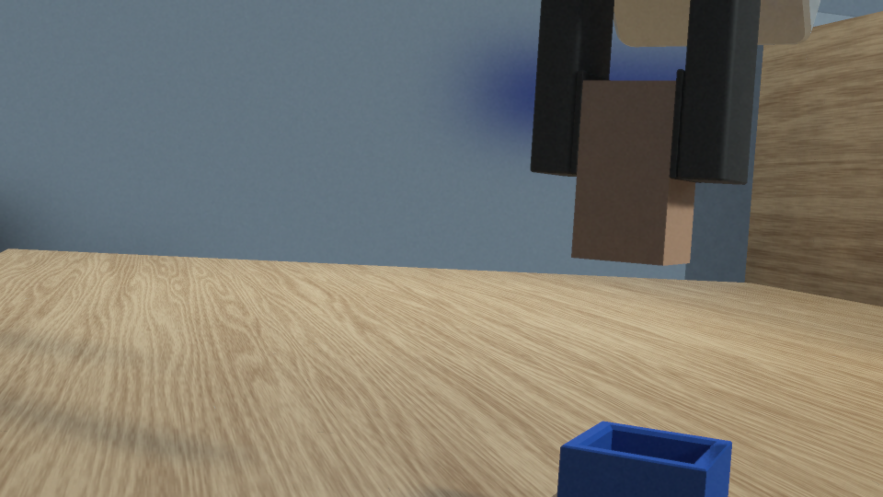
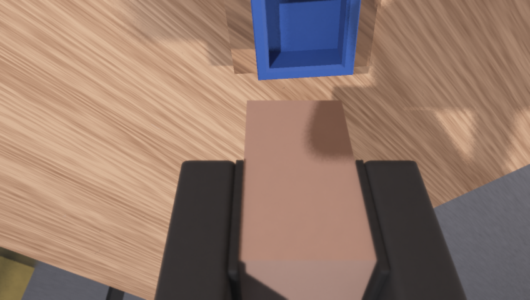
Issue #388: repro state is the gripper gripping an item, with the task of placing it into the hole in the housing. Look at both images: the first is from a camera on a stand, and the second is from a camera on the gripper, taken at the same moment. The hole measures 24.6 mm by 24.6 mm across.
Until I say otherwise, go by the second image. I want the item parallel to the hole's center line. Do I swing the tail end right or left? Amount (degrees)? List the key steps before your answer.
Tip at (291, 134)
30 mm back along its center line: (299, 240)
If it were straight, that would be at (300, 240)
The difference has a component of 0.7 px left
At about 5.16 px/mm, that's 0.7 / 5.16 = 0.1 mm
Its tail end leans asin(0.1 / 30) = 0° that way
Answer: 0°
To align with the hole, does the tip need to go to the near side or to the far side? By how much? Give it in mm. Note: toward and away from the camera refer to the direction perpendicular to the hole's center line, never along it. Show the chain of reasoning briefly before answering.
The second image: tip at (291, 134), hole at (305, 35)
The first image: tip at (631, 260), hole at (649, 442)
Let g be the gap along the axis, d the offset away from the second image's camera, and s the offset to the right in the second image
s ≈ -7.0 mm
In the second image it looks 22.8 mm out along the axis: 0.49 g + 0.87 d + 0.05 s = 22.8
In the first image it looks 41.2 mm out along the axis: 0.98 g - 0.22 d - 0.03 s = 41.2
Solving: g = 42.4 mm, d = 2.7 mm
Answer: Near side, 2.7 mm
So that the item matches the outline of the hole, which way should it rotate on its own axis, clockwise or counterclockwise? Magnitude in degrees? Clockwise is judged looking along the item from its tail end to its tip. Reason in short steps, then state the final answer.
Across its tip, its midline runs from (248, 134) to (335, 134)
Matched to the hole, that would run from (248, 136) to (335, 132)
So it's rolled about 4° clockwise
Answer: Counterclockwise, 4°
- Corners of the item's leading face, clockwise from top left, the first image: (571, 257), (603, 255), (689, 263), (663, 265)
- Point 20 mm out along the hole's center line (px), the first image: (655, 358)
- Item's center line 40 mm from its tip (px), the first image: (643, 88)
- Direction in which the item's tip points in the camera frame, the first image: [-0.06, 1.00, 0.05]
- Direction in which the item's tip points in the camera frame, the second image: [0.00, -0.71, 0.71]
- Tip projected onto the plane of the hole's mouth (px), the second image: (284, 45)
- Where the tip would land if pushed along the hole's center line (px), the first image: (618, 440)
